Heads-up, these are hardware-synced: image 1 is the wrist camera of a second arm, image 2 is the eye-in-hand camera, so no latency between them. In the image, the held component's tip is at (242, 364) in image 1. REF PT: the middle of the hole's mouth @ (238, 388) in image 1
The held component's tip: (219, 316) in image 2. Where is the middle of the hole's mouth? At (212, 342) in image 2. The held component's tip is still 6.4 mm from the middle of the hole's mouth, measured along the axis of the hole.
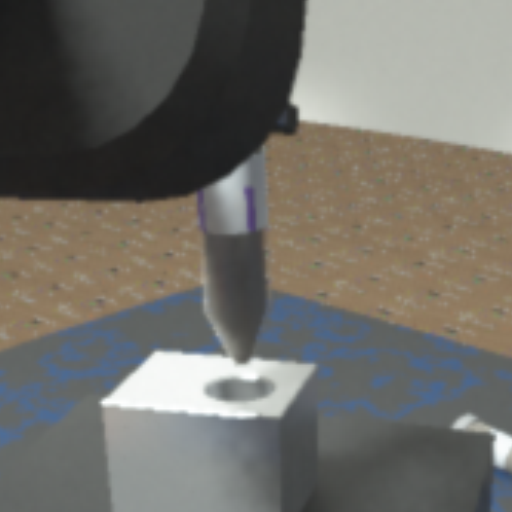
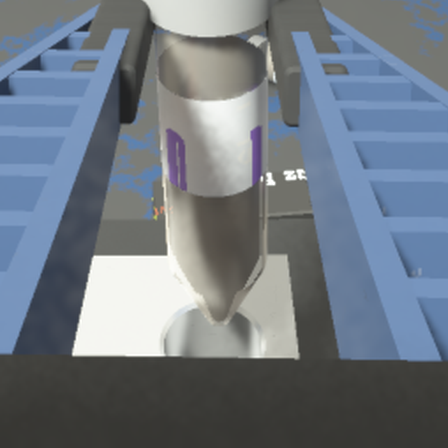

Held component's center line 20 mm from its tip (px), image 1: (237, 289)
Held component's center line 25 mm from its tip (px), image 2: (216, 211)
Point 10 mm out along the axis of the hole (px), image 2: (213, 302)
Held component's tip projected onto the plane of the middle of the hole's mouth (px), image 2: (218, 341)
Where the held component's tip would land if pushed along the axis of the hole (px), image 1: (243, 388)
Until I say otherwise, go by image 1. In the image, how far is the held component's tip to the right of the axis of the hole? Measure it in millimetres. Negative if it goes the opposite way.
1
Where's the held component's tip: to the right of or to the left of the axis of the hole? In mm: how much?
Right, 1 mm
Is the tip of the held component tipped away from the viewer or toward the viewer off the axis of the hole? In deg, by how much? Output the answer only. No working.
0°
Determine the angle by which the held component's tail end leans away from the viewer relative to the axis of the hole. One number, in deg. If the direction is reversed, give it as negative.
0
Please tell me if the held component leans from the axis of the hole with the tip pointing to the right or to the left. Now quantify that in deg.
Right, 2°
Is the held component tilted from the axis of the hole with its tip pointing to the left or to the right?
Right
